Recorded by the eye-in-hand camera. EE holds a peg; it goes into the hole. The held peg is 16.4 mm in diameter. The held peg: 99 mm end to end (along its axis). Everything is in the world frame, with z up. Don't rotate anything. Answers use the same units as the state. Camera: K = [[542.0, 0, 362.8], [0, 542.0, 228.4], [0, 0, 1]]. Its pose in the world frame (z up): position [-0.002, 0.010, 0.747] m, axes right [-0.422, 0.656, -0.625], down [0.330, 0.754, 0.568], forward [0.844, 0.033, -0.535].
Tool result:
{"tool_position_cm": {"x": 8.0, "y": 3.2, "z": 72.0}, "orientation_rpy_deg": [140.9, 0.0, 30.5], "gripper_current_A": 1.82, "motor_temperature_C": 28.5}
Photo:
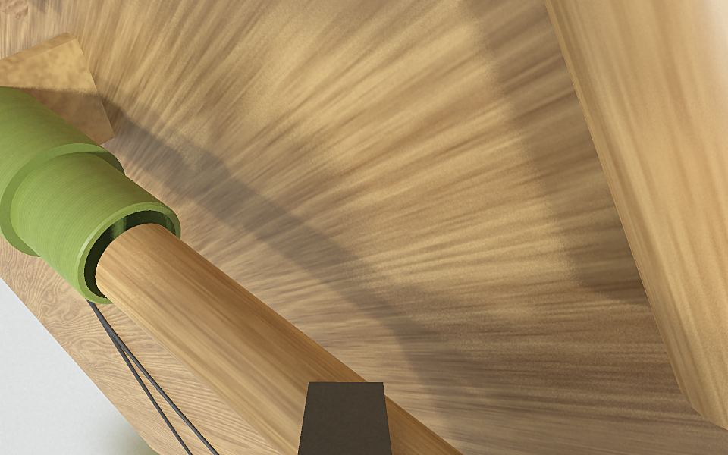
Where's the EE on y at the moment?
3.2

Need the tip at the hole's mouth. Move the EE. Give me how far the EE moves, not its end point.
{"x": 0.1, "y": 0.0, "z": -0.1}

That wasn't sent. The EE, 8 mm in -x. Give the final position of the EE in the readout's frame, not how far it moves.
{"x": 7.2, "y": 3.2, "z": 72.0}
